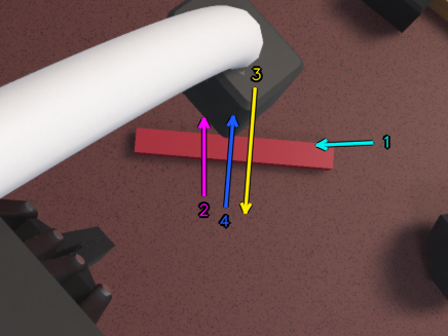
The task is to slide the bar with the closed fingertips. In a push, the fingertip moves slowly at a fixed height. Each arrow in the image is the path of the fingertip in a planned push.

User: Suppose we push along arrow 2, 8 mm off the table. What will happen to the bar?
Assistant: It slides, and turns clockwise by about 25° (seen from above).
